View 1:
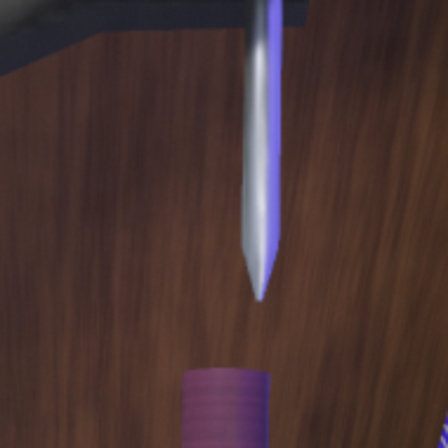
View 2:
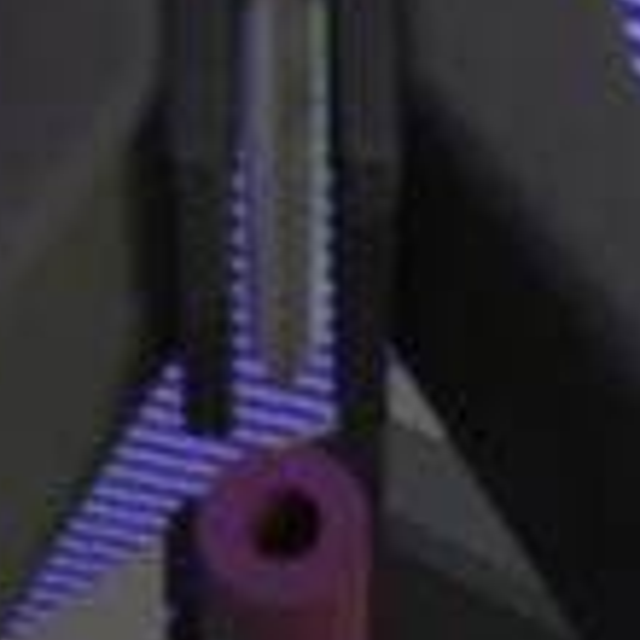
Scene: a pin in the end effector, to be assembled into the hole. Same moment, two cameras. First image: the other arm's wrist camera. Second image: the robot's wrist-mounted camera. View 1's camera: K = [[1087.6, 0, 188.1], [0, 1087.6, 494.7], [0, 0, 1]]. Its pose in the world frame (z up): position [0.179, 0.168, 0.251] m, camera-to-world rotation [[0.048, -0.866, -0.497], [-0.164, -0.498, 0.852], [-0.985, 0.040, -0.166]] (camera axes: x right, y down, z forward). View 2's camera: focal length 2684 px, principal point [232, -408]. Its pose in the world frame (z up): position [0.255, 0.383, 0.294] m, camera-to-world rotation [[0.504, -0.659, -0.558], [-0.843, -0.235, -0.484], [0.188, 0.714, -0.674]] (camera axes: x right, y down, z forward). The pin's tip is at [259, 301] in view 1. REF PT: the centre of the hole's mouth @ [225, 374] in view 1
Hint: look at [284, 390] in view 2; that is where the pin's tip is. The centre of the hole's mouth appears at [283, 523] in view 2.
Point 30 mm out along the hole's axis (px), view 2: [280, 249]
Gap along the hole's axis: 8.9 mm
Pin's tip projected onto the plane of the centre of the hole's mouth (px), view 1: [258, 374]
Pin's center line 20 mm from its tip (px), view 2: [282, 200]
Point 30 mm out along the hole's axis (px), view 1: [229, 128]
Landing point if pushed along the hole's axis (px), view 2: [285, 464]
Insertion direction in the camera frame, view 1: [-0.02, 1.00, -0.03]
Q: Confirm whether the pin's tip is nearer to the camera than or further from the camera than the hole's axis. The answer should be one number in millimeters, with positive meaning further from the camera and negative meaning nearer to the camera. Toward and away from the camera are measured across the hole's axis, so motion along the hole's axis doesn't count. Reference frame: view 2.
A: 3.9
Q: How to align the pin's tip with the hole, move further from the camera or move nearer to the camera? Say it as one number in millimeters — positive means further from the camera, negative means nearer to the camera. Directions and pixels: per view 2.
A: -3.9
